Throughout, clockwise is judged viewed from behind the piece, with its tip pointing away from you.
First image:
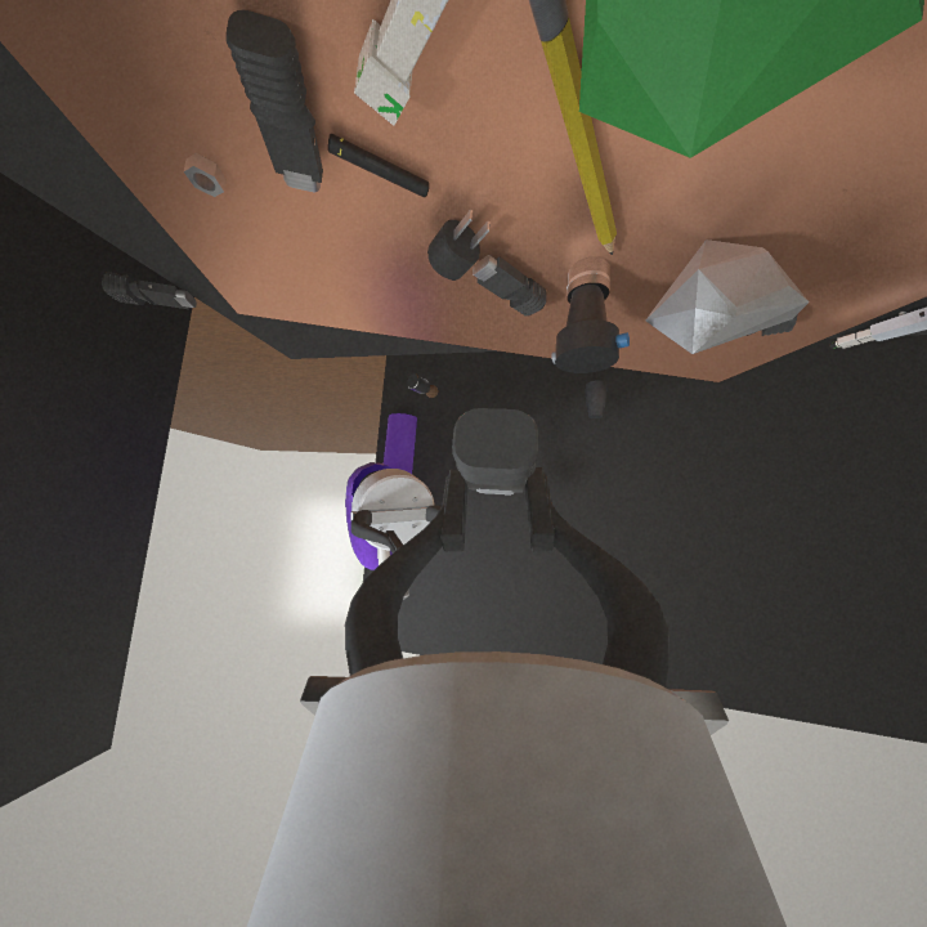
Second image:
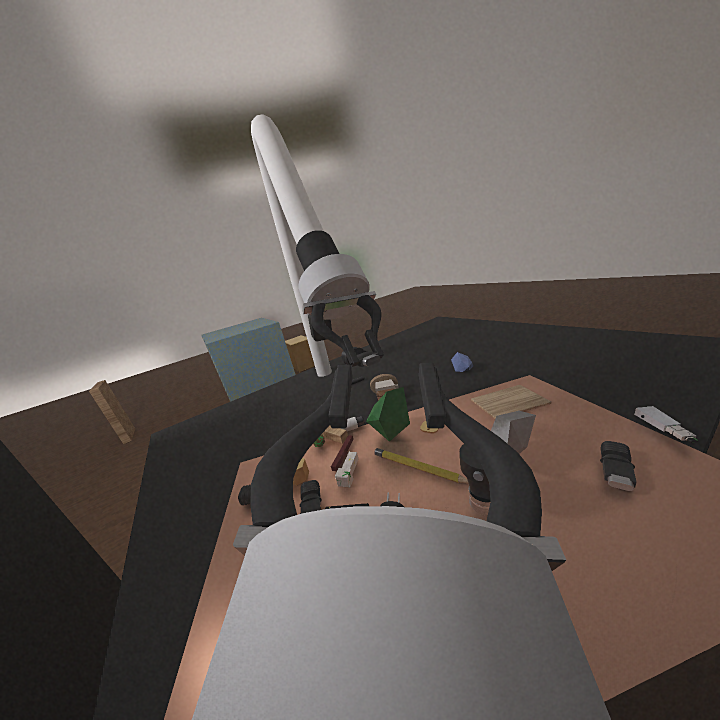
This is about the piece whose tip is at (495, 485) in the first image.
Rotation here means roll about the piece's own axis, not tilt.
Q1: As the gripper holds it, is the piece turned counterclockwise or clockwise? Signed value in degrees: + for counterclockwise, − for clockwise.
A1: -5
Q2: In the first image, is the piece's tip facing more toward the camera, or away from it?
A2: Away
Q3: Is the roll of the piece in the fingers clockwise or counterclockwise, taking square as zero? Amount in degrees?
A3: 5° clockwise
